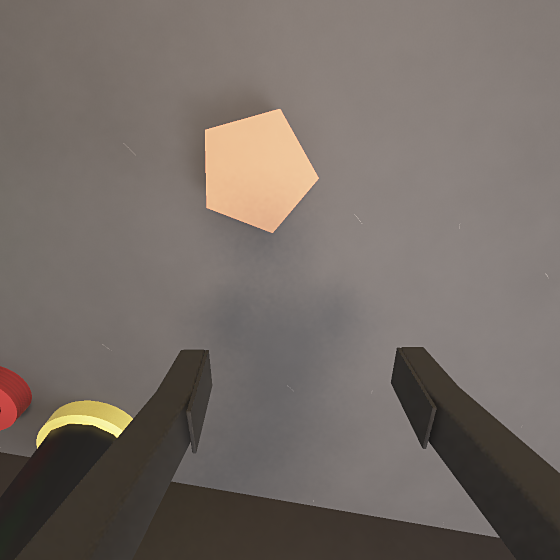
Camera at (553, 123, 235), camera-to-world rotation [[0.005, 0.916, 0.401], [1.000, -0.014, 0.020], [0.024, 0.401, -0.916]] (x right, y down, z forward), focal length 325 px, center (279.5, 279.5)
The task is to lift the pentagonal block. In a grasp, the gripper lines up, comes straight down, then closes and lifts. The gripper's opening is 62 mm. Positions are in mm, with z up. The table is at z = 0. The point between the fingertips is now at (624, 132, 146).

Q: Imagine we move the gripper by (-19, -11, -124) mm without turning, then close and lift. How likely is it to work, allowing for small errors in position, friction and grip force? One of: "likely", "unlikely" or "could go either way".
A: unlikely

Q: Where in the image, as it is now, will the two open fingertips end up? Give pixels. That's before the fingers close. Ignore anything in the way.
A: (224, 222) and (317, 222)

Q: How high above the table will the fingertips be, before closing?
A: 22 mm
